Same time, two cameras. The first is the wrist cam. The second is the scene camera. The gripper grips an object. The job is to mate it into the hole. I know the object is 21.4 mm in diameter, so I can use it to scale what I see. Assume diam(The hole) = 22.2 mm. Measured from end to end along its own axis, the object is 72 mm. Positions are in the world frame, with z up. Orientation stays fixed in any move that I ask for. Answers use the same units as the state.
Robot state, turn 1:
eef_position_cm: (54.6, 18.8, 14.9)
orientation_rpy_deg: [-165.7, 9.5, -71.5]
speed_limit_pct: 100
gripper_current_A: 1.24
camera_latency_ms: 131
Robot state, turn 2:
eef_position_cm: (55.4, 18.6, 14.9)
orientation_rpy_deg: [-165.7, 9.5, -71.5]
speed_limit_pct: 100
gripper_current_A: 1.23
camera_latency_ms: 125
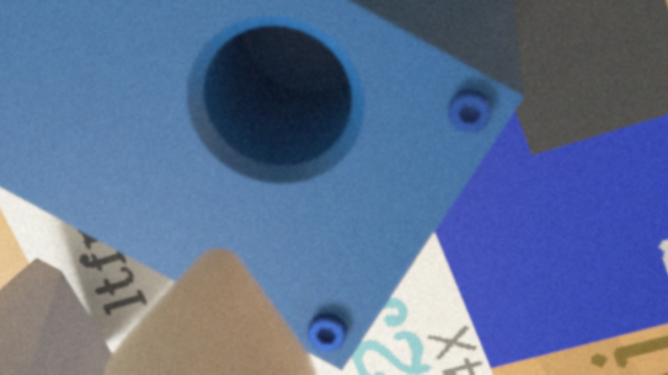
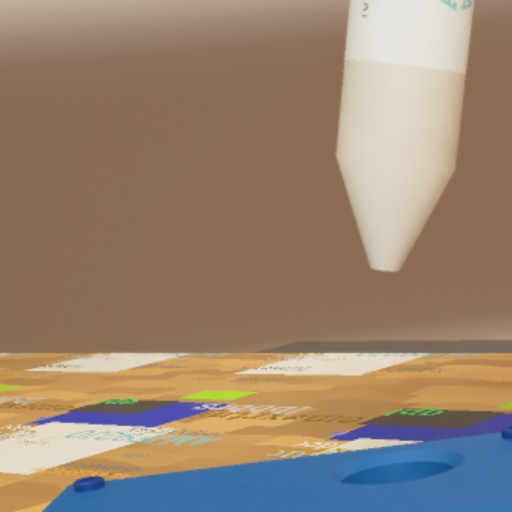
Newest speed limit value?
100%
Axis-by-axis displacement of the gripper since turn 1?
(0.8, -0.2, 0.0)
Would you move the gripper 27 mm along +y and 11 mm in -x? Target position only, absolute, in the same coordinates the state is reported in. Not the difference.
(54.3, 21.3, 14.9)
